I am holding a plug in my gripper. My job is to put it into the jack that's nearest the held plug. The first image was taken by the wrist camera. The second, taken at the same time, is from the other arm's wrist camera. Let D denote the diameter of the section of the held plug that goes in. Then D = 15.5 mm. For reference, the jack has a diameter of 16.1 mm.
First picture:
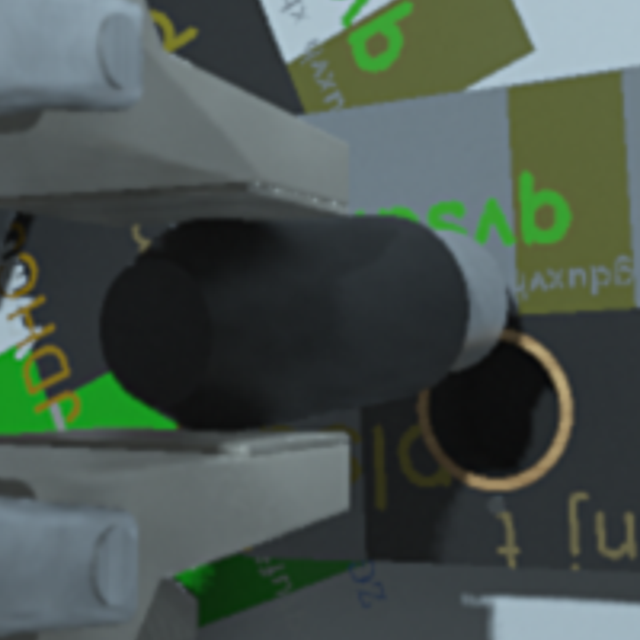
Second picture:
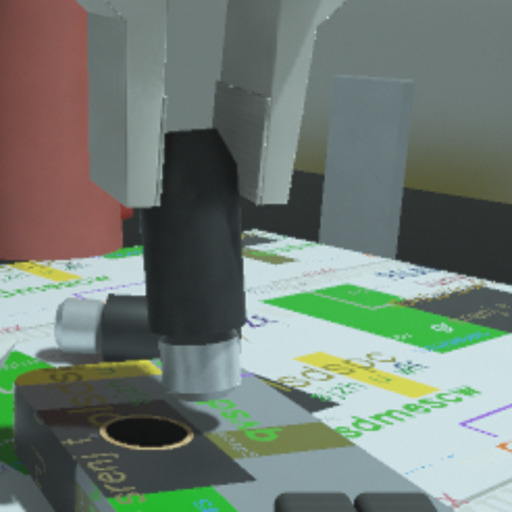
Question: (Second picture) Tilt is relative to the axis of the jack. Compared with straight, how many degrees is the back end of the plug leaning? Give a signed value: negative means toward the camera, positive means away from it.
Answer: +3.7°

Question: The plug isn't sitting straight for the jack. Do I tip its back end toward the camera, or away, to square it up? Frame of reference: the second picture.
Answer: Toward

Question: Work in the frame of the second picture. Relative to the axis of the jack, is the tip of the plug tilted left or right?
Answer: right

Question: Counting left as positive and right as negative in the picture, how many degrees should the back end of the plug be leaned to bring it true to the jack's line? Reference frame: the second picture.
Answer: -7.2°

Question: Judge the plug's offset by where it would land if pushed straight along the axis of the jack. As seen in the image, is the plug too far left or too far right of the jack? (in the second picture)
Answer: Too far right

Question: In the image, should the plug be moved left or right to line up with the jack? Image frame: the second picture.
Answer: Left

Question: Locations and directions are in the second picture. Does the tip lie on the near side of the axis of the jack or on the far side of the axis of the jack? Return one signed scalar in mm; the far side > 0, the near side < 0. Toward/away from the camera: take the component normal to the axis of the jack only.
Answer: 6.5

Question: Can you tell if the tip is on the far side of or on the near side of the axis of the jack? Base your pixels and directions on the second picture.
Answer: far side
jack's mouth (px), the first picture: (492, 408)
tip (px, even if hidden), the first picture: (452, 299)
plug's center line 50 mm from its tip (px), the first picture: (164, 331)
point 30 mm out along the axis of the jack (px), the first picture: (377, 415)
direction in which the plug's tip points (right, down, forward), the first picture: [0.63, -0.03, 0.78]
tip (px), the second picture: (202, 394)
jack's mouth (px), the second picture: (146, 432)
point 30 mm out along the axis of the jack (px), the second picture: (153, 282)
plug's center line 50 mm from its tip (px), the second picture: (184, 138)
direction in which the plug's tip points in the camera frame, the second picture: [0.09, 0.97, 0.20]
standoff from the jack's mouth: 6.2 mm
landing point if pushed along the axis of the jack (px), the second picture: (200, 423)
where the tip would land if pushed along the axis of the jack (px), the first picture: (473, 301)

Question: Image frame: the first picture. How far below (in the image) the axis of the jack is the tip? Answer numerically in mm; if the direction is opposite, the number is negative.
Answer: -12.2

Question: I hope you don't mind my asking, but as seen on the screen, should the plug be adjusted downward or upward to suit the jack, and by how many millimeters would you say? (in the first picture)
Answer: Downward, 12.2 mm
